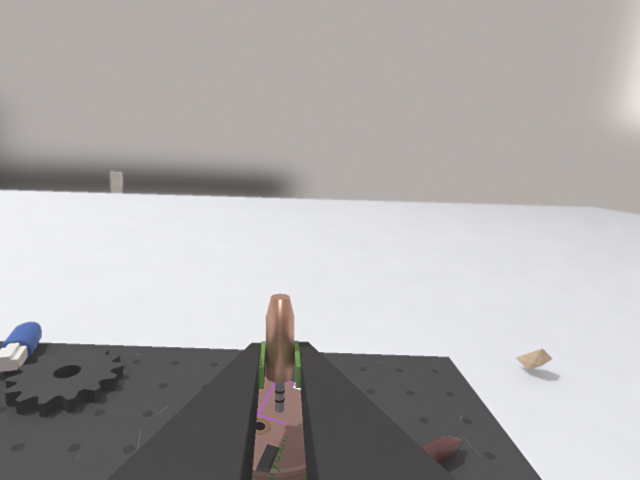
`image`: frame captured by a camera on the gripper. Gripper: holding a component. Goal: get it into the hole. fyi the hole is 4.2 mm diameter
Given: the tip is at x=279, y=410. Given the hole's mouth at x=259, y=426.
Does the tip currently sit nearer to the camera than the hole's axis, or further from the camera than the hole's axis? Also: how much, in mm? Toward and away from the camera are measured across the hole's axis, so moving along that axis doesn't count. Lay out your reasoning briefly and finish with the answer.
Tip at x=279, y=410, hole at x=259, y=426
Gap along the axis ≈ 6.2 mm
Pushed straight in, it lands at x=277, y=425
Its miss has a component of 3.4 px further from the camera
Scale that way ≈ 1.99 px/mm
Offset = 3.4 / 1.99 = 1.7 mm
=> 1.7 mm further
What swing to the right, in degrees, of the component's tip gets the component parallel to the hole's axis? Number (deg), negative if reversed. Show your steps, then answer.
Tip at x=279, y=410
30 mm back along its center line: x=280, y=332
If it were straight, that would be at x=292, y=336
The difference has a component of 12.4 px to the left
At about 2.91 px/mm, that's 12.4 / 2.91 = 4.3 mm
Its back end leans asin(4.3 / 30) = 8° that way, so its tip points to the right
=> -8
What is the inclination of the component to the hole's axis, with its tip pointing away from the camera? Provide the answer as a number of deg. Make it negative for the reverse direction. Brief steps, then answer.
If it were straight, the component would be seen about 52° from end-on
It's seen about 55° from end-on
Its back end leans 55 - 52 = 3° further from the camera, so its tip points nearer to the camera
=> -3
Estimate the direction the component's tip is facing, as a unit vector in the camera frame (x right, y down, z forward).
[-0.02, 0.98, 0.19]
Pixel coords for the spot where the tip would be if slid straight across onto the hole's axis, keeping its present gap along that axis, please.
x=261, y=411
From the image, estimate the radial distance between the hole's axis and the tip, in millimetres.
6.5
